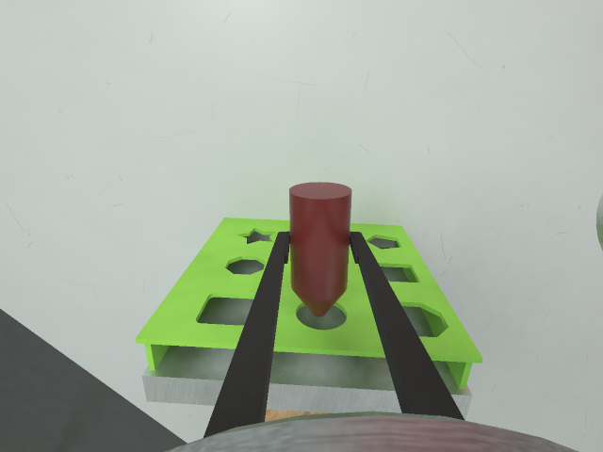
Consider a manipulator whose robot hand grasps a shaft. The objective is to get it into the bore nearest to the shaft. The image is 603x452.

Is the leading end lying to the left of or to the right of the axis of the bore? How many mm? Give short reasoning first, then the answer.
Leading end at [318, 312], bore at [321, 313]
Gap along the axis ≈ 7.5 mm
Pushed straight in, it lands at [317, 324]
Its miss has a component of 2.9 px to the left
Scale that way ≈ 1.89 px/mm
Offset = 2.9 / 1.89 = 1.5 mm
So: Left, 1.5 mm

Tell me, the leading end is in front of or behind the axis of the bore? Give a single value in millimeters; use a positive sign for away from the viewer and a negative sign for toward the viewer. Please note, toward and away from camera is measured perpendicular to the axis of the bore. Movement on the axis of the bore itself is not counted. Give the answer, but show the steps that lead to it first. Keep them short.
Leading end at [318, 312], bore at [321, 313]
Gap along the axis ≈ 7.5 mm
Pushed straight in, it lands at [317, 324]
Its miss has a component of 11.7 px toward the viewer
Scale that way ≈ 1.17 px/mm
Offset = 11.7 / 1.17 = 10.0 mm
So: -10.0

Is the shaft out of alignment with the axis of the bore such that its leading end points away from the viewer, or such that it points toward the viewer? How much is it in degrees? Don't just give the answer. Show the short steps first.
Leading end at [318, 312]
50 mm back along its center line: [319, 220]
If it were straight, that would be at [323, 220]
The difference has a component of 0.0 px toward the viewer
At about 0.79 px/mm, that's 0.0 / 0.79 = 0.0 mm
Its back end leans asin(0.0 / 50) = 0° that way
So: 0 degrees

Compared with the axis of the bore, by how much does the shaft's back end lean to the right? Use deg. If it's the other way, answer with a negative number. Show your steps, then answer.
Leading end at [318, 312]
50 mm back along its center line: [319, 220]
If it were straight, that would be at [323, 220]
The difference has a component of 4.0 px to the left
At about 2.2 px/mm, that's 4.0 / 2.2 = 1.8 mm
Its back end leans asin(1.8 / 50) = 2° that way, so its leading end points to the right
So: -2
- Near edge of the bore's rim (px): [320, 329]
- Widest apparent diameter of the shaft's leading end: 14 px
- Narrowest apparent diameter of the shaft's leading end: 9 px
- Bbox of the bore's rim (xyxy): [295, 298, 347, 329]
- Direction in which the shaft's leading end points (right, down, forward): [0.01, 0.93, 0.37]
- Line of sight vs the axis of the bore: 54 degrees
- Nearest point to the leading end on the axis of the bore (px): [322, 301]
